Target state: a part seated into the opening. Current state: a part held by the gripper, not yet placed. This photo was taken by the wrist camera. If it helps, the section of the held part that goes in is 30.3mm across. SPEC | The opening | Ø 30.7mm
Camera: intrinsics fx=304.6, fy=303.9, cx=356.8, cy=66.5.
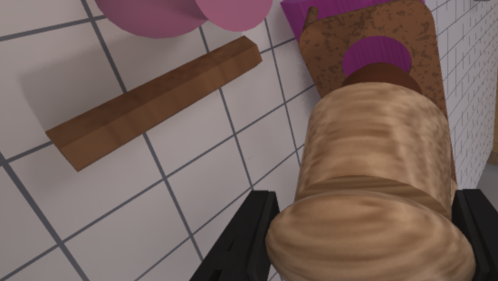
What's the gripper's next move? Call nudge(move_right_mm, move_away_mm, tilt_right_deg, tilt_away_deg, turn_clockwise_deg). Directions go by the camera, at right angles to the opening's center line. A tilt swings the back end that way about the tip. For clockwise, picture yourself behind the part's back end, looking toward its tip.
nudge(-1.0, 3.9, 7, 1, 0)
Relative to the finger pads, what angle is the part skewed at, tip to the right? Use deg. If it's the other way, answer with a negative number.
7
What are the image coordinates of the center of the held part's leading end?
(381, 87)
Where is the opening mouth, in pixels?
(376, 66)
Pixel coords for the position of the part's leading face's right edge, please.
(412, 86)
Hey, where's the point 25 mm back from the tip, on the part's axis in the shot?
(377, 137)
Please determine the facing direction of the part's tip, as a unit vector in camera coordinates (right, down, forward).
[0.12, -0.57, 0.81]
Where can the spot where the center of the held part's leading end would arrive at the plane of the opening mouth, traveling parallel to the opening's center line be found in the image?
(378, 58)
